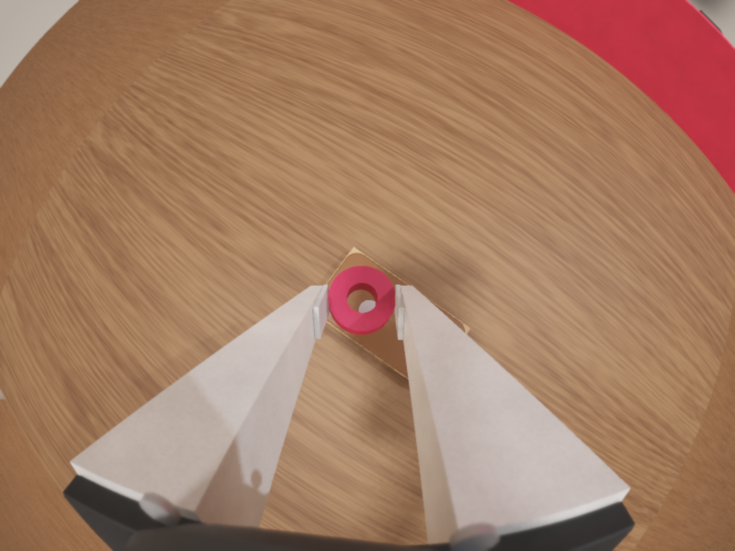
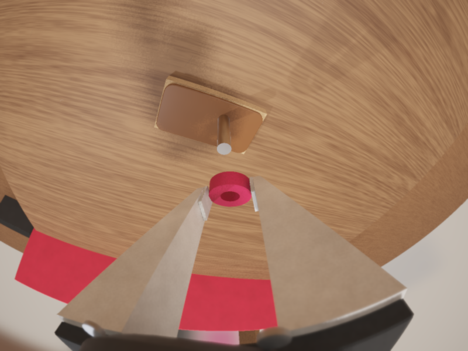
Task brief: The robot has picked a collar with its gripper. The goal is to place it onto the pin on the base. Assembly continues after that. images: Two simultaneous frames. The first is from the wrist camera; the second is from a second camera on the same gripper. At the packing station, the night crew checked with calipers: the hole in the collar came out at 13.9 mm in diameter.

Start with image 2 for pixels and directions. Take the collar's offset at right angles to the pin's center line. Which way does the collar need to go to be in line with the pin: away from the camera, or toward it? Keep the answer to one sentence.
It needs to go away from the camera.
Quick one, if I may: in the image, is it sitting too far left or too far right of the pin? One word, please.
right
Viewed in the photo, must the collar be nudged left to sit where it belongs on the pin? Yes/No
Yes
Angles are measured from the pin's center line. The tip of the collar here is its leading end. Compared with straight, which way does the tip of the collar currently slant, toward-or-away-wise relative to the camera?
Toward the camera
